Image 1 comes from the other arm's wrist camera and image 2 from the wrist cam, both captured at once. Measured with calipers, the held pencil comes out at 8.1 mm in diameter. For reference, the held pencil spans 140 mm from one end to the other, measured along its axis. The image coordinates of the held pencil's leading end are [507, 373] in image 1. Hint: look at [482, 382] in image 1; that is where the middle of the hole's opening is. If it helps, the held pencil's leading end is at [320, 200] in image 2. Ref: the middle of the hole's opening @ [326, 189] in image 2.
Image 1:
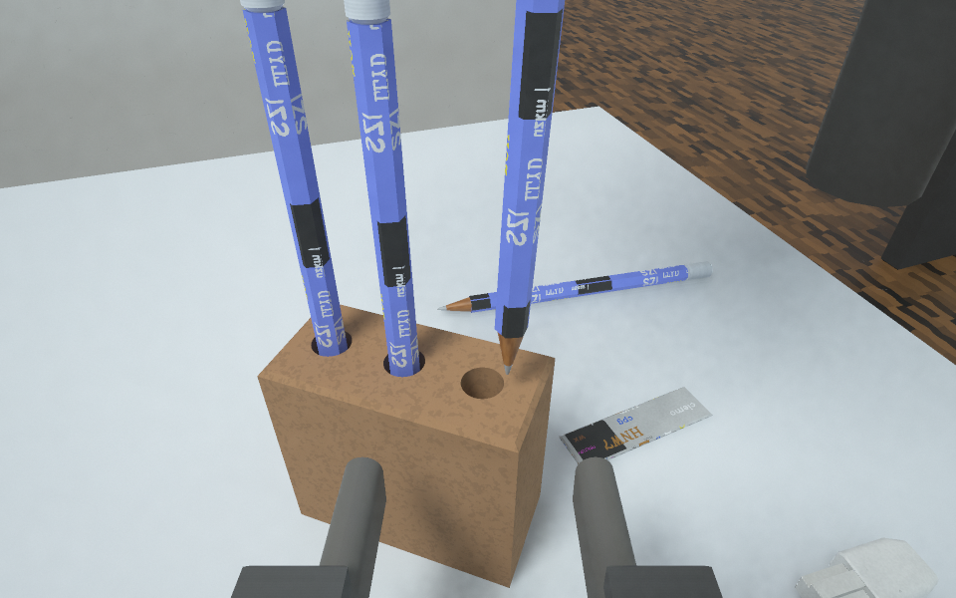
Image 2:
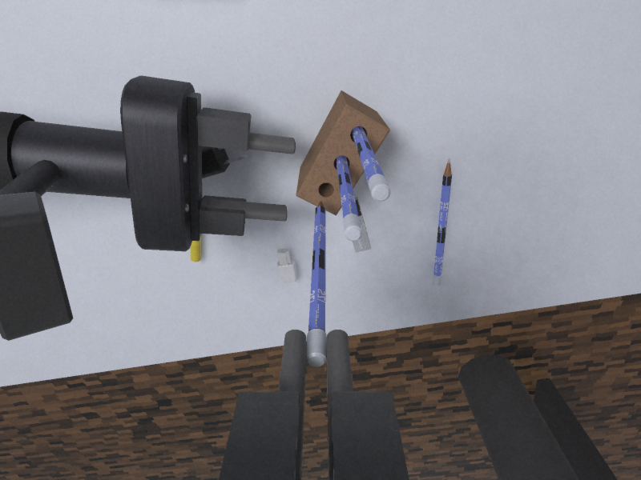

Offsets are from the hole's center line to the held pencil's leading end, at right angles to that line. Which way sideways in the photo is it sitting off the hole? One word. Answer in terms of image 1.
right

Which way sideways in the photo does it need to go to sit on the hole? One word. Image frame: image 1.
left

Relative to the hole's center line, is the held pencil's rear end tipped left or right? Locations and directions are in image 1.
right

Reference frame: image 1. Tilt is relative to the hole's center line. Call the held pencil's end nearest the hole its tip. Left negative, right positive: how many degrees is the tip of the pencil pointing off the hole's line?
-2°

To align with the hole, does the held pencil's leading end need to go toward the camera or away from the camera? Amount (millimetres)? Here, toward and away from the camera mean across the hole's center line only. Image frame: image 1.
away, 2.7 mm

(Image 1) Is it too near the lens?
Yes

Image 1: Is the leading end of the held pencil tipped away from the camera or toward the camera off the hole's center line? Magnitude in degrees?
0 degrees
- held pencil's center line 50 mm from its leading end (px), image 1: [522, 198]
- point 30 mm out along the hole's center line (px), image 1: [483, 292]
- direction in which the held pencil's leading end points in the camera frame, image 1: [-0.04, 0.78, 0.63]
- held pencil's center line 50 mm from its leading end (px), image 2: [319, 237]
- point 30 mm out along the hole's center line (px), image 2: [326, 207]
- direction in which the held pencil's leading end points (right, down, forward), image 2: [0.01, -0.53, 0.85]
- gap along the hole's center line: 6.4 mm
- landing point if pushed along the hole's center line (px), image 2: [320, 197]
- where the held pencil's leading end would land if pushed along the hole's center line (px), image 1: [506, 391]

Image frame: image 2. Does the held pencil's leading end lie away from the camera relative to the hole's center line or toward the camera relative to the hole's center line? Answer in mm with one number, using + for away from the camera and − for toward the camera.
5.7

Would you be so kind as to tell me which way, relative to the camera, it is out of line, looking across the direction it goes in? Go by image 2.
Away from the camera
